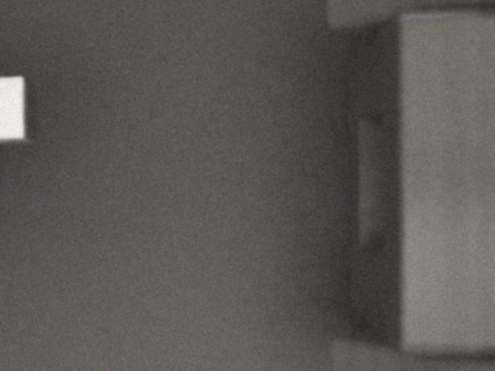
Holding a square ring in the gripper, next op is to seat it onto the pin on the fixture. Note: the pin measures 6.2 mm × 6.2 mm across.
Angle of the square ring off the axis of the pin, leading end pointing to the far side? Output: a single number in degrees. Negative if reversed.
0
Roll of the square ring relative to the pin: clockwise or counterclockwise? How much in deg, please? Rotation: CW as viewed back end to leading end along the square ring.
2 degrees counterclockwise
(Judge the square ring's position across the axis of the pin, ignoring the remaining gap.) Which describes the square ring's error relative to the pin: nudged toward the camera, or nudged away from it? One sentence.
It's nudged away from the camera.
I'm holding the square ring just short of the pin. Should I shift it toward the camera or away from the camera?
I should shift it toward the camera.
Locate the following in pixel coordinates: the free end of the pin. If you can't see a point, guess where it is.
(29, 111)
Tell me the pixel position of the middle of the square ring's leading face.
(370, 184)
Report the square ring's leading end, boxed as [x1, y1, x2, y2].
[347, 7, 401, 359]
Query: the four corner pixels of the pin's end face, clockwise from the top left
(22, 77), (36, 86), (36, 142), (23, 137)
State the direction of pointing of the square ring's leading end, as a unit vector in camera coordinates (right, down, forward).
[-0.98, 0.01, 0.19]
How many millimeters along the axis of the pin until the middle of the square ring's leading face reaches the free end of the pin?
35.3 mm
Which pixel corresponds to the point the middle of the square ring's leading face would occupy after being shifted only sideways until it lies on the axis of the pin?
(380, 98)
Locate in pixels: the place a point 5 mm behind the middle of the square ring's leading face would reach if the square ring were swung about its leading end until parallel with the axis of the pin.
(420, 183)
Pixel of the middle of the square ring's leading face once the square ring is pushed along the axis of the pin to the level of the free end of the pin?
(45, 189)
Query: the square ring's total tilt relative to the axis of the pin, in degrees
0
